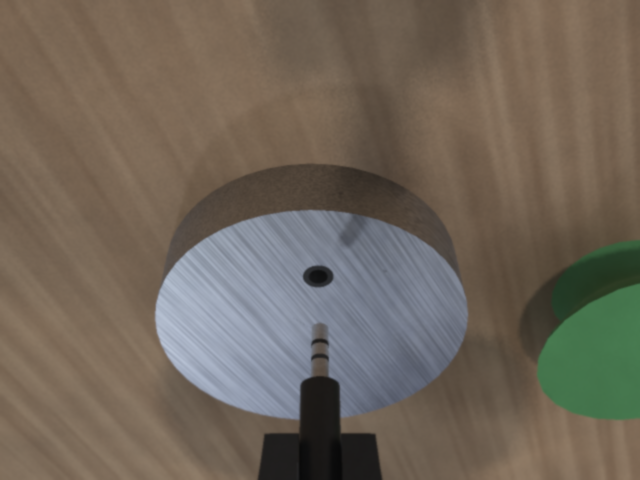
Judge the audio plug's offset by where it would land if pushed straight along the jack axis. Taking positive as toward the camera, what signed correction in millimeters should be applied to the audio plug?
+3 mm

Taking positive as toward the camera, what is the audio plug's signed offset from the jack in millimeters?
-3 mm

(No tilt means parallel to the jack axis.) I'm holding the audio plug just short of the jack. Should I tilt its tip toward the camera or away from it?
Away from the camera.

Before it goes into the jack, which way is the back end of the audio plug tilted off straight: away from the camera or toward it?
The back end is tilted 7° away from the camera.
